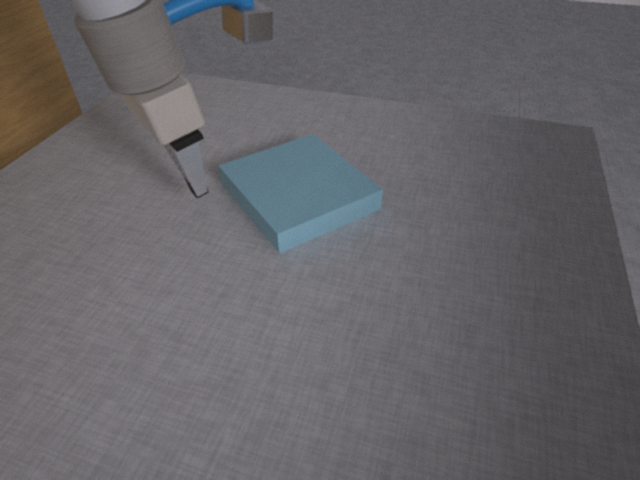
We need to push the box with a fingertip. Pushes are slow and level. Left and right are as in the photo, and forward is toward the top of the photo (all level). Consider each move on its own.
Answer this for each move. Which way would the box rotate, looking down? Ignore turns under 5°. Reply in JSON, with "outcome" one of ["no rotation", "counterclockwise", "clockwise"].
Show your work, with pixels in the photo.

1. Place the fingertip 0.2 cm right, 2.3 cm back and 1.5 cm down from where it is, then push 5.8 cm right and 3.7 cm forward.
Center of mass: (298, 186)
Path: (200, 220) to (267, 195)
The line of the push goes through the center of mass.
That leaves almost no lever to turn it.
Answer: {"outcome": "no rotation"}

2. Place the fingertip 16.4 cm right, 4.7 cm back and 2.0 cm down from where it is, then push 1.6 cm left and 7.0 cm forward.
Center of mass: (298, 186)
Path: (380, 241) to (357, 192)
Looking along the push, its line passes 5.5 cm right of the center of mass.
Pushing on the right turns it counterclockwise.
Answer: {"outcome": "counterclockwise"}
